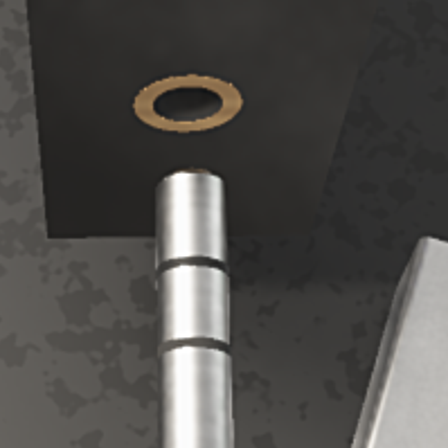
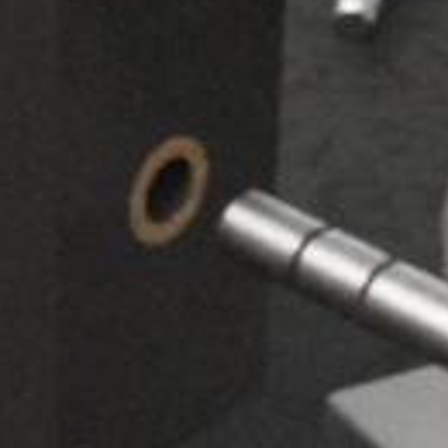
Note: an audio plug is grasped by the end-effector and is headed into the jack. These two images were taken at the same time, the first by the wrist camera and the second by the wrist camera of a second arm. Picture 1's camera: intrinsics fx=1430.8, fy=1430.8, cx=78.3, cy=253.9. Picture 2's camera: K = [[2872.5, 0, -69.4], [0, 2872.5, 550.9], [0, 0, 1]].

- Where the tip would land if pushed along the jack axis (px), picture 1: [187, 104]
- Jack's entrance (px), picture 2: [168, 190]
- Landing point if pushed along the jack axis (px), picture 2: [168, 190]
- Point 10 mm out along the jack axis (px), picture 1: [192, 199]
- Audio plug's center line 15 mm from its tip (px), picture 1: [193, 333]
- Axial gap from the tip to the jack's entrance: 7.9 mm
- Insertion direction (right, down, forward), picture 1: [-0.01, -0.91, 0.42]
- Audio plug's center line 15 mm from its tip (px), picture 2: [365, 286]
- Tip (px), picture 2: [235, 221]
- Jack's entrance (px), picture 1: [187, 104]

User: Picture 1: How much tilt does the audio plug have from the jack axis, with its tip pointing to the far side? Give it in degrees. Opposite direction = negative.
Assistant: -1
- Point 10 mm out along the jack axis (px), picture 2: [253, 229]
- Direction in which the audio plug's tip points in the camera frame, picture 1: [0.02, -0.92, 0.40]
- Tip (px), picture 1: [191, 179]
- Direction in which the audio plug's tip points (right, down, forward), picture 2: [-0.67, -0.44, 0.59]
